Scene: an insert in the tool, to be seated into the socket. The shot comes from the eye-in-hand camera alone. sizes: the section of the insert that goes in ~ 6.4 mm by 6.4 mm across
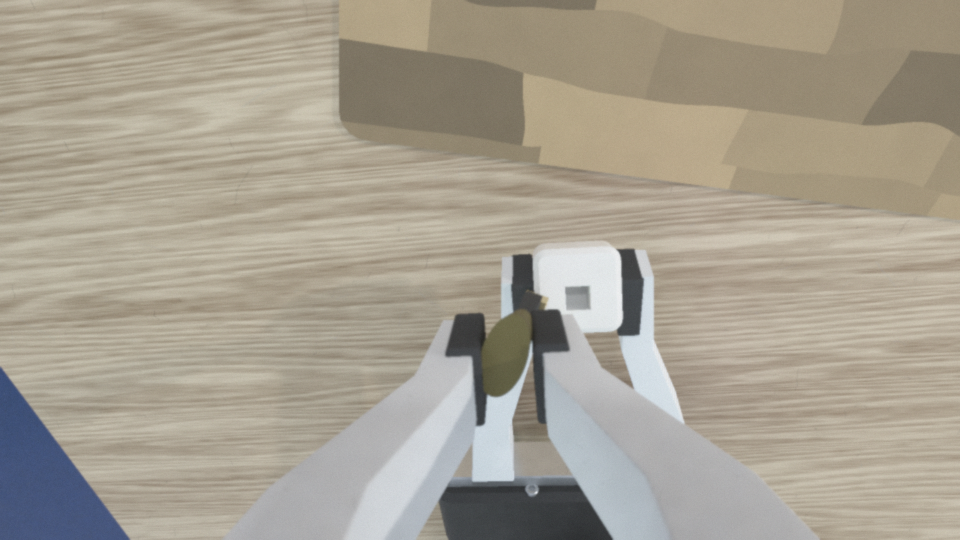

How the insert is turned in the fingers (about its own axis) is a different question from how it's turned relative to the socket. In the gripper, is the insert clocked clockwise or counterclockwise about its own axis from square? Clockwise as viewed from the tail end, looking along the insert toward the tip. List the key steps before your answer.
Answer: Across its tip, its midline runs from (523, 300) to (545, 308)
Square in the fingers, that would run from (523, 304) to (546, 304)
So it's rolled about 21° clockwise
=> clockwise

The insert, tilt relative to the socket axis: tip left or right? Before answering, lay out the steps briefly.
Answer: Tip at (534, 304)
50 mm back along its center line: (509, 347)
If it were straight, that would be at (536, 358)
The difference has a component of 27.3 px left
At about 4.99 px/mm, that's 27.3 / 4.99 = 5.5 mm
Its tail end leans asin(5.5 / 50) = 6° that way, so its tip points right
=> right

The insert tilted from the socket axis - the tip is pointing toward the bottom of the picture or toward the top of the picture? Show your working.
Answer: Tip at (534, 304)
50 mm back along its center line: (509, 347)
If it were straight, that would be at (536, 358)
The difference has a component of 9.9 px toward the top of the picture
At about 4.8 px/mm, that's 9.9 / 4.8 = 2.1 mm
Its tail end leans asin(2.1 / 50) = 2° that way, so its tip points toward the bottom of the picture
=> down

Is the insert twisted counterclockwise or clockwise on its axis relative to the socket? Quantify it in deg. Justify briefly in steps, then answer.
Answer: Across its tip, its midline runs from (523, 300) to (545, 308)
Matched to the socket, that would run from (523, 304) to (546, 304)
So it's rolled about 21° clockwise
=> clockwise, 21°

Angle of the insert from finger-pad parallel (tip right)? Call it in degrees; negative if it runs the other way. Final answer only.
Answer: 8

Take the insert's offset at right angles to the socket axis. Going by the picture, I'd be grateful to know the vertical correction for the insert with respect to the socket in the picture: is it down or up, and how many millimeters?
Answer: Up, 1.7 mm

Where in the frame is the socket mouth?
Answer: (577, 298)

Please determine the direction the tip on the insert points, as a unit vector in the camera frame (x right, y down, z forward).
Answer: [0.20, -0.11, 0.97]

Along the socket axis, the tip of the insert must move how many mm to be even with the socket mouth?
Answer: Unclear from nearly end-on: probably 0 to 16 mm. A side view would help.

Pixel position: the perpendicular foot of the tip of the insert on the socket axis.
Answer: (577, 299)

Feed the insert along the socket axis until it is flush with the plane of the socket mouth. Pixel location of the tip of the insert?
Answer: (534, 303)
